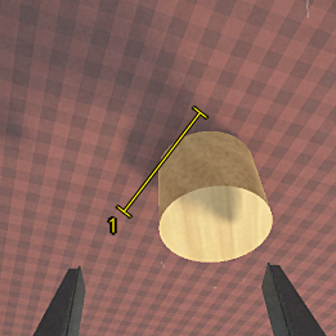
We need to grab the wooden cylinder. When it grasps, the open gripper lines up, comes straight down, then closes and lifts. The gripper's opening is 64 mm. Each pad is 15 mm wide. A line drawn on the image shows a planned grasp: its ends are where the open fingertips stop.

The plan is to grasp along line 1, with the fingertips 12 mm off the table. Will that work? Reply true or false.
false
